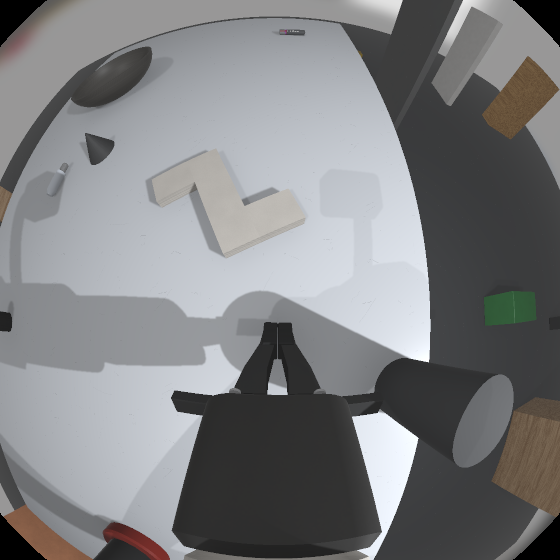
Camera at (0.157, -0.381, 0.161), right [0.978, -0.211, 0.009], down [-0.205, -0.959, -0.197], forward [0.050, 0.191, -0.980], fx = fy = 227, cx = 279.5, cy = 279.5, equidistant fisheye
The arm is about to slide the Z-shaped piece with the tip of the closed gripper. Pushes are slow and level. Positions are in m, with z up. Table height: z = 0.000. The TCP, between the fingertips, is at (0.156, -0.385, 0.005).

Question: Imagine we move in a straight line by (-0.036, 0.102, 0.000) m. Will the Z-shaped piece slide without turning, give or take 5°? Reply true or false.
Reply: false

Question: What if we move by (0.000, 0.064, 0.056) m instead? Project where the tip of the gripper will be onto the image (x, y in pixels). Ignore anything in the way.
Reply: (251, 204)

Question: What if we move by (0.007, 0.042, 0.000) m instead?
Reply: (274, 270)
